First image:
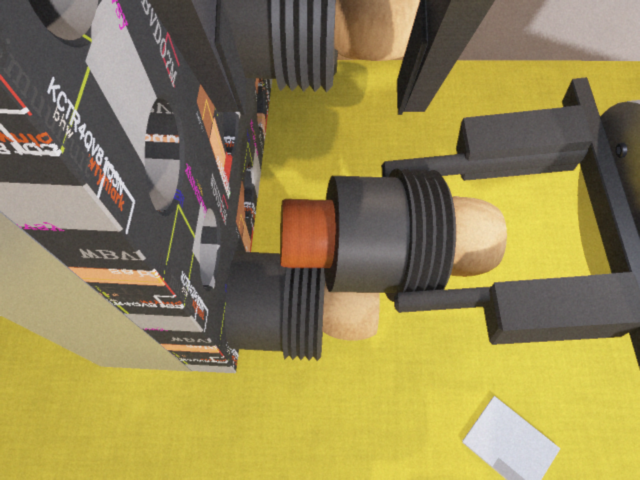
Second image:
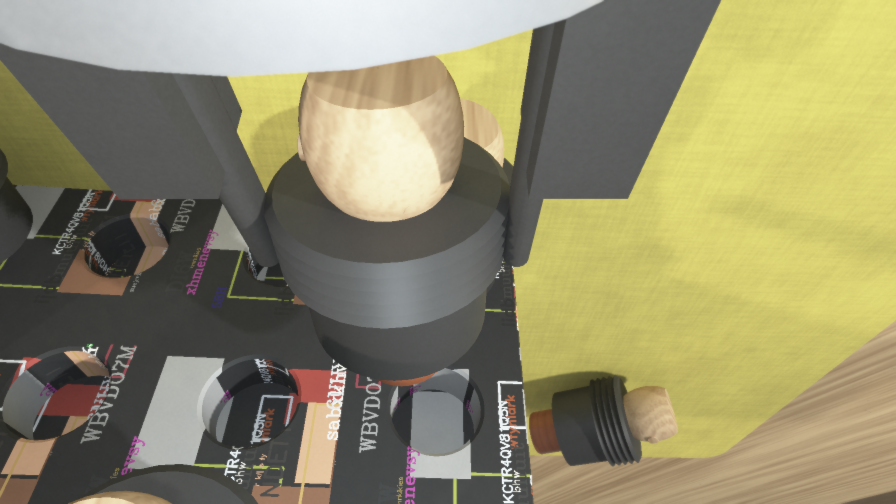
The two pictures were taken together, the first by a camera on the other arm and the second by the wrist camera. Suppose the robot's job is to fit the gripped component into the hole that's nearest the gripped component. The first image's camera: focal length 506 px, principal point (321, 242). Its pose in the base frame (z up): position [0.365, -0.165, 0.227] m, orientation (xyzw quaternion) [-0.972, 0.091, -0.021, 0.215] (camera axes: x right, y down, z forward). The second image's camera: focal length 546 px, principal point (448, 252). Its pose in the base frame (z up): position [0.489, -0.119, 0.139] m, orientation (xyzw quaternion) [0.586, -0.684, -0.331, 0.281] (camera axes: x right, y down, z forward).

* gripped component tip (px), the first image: (281, 232)
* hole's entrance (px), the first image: (211, 248)
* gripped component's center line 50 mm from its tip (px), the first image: (421, 236)
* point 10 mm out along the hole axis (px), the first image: (241, 249)
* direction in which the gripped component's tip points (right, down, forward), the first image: [-0.99, -0.02, -0.12]
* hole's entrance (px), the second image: (436, 406)
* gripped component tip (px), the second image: (404, 348)
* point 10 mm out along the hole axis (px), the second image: (438, 392)
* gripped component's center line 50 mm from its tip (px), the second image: (389, 199)
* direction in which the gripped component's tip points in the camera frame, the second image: [0.00, 0.71, 0.70]
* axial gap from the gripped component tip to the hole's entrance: 21.6 mm
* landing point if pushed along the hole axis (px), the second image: (402, 384)
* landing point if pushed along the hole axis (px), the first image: (218, 229)
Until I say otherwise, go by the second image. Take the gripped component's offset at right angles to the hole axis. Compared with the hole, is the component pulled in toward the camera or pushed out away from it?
Pushed out
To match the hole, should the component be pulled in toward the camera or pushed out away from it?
Pulled in
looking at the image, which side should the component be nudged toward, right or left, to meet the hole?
right
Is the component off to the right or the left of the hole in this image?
The left
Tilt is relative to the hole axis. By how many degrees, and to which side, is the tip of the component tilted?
5° to the right
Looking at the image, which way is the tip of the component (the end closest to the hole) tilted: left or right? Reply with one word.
right
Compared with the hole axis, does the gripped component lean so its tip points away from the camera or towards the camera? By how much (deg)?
towards, 6 deg
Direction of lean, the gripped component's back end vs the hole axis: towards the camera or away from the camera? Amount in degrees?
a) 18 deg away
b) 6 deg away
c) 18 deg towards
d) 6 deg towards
b
